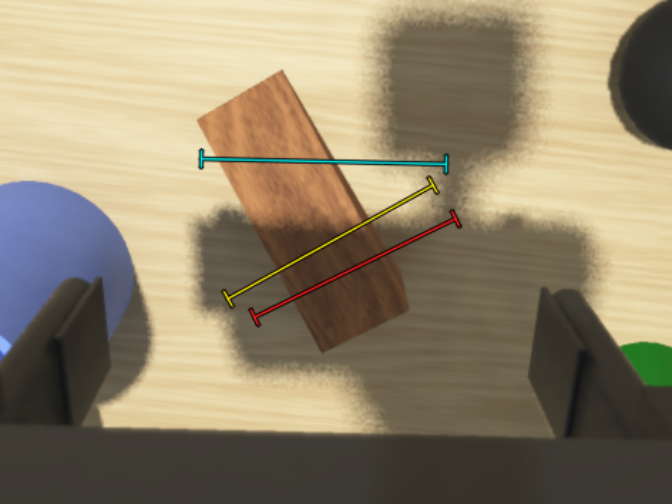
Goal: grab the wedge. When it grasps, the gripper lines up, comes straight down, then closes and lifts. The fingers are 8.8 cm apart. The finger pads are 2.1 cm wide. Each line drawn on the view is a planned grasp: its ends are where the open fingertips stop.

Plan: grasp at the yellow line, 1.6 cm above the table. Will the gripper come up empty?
No
